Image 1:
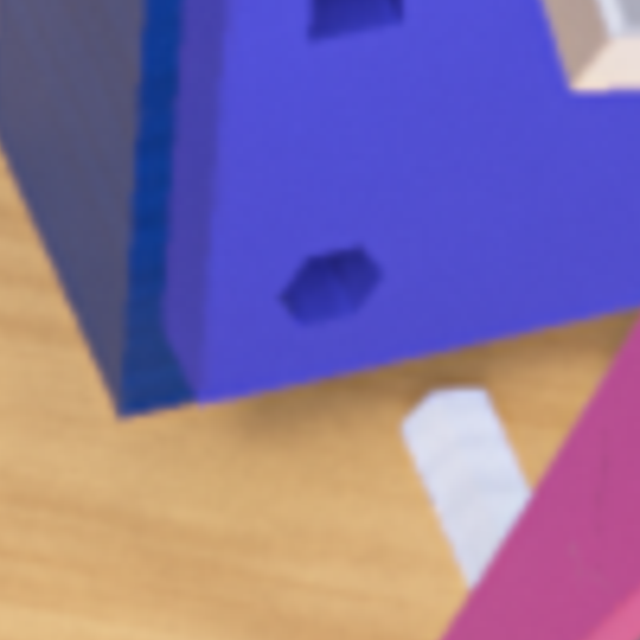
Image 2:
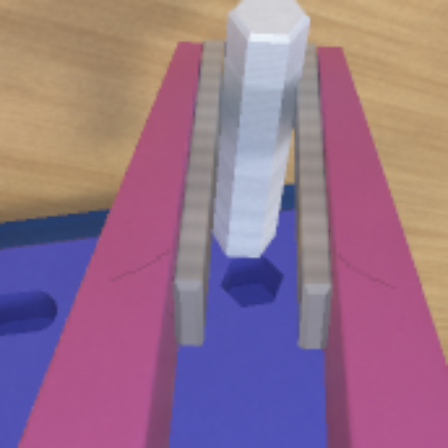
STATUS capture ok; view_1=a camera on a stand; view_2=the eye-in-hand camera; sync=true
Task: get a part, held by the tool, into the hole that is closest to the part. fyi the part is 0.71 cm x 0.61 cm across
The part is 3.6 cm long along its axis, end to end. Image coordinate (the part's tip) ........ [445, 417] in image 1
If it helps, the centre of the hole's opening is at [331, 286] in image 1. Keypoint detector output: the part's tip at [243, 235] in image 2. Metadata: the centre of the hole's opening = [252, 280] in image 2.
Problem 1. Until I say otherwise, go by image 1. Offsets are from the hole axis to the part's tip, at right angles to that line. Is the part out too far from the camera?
No
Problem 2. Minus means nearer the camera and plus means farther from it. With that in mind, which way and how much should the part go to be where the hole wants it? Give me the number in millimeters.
+1.9 mm
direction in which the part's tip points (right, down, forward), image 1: [-0.29, -0.60, 0.75]
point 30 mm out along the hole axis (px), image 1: [484, 597]
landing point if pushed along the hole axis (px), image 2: [239, 303]
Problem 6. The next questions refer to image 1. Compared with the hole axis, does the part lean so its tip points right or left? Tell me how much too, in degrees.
right, 2°
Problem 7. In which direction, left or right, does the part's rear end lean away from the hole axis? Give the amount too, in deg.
left, 2°
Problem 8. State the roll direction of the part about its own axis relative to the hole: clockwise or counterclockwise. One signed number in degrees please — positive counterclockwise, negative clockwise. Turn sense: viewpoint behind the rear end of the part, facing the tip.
-13
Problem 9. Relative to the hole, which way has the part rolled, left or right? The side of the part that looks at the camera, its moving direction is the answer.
right
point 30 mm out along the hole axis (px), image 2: [261, 140]
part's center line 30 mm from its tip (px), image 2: [264, 55]
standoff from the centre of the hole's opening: 16.5 mm
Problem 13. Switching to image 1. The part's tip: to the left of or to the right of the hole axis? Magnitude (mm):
right, 3.1 mm
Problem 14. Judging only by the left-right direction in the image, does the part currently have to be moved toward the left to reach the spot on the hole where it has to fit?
Yes
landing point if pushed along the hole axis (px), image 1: [362, 251]
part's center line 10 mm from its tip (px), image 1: [492, 526]
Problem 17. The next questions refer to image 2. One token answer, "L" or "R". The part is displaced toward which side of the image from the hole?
L
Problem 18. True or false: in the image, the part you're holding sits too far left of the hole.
True
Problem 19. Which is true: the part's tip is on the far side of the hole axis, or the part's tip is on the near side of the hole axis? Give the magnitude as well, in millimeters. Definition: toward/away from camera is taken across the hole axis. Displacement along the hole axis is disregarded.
near side, 3.4 mm
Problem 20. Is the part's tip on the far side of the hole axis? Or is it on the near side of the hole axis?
near side
